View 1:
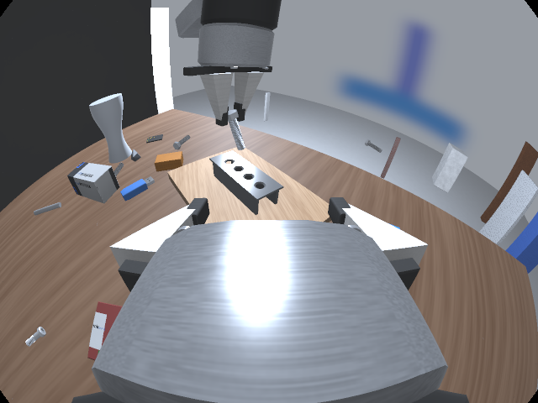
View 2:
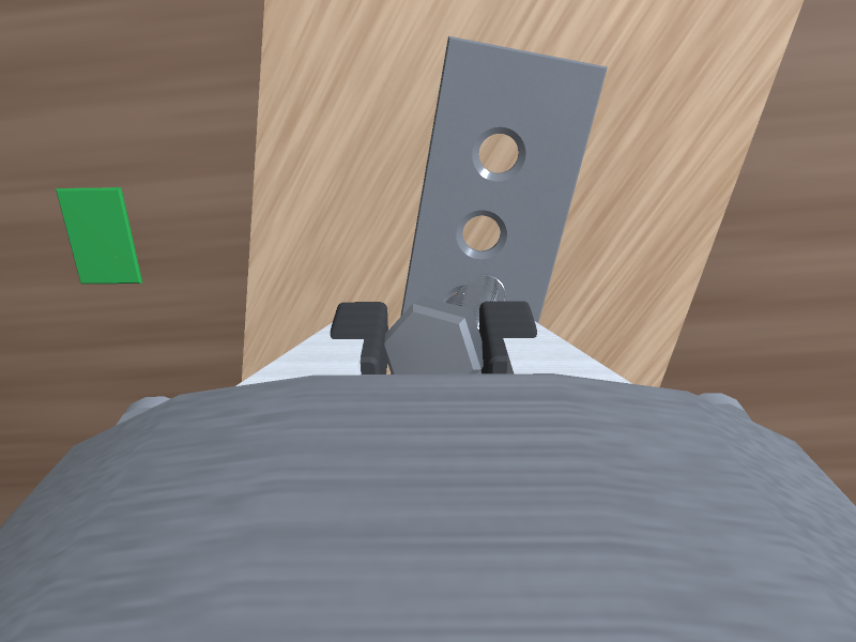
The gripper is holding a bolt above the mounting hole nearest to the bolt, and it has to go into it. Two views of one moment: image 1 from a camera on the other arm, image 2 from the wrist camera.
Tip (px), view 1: (241, 148)
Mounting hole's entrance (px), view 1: (238, 168)
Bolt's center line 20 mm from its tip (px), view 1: (235, 130)
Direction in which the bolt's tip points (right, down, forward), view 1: [0.19, 0.66, 0.72]
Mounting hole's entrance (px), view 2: (481, 235)
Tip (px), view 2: (485, 294)
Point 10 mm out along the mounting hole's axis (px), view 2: (482, 248)
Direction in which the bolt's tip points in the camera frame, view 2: [0.27, -0.25, 0.93]
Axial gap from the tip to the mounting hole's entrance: 25 mm
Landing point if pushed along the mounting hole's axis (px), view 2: (482, 252)
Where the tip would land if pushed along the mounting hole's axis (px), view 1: (241, 169)
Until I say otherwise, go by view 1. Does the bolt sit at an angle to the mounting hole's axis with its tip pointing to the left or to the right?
Right
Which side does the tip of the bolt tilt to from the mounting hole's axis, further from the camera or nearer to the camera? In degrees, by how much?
3° further
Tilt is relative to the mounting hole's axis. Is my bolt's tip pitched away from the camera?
Yes.
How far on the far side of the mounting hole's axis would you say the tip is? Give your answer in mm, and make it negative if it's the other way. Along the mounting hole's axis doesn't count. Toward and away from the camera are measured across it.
-3
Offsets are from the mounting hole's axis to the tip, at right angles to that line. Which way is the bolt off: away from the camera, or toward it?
toward
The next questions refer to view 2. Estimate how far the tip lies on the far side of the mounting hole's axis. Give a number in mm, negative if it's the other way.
4
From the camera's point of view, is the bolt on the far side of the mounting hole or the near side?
The far side
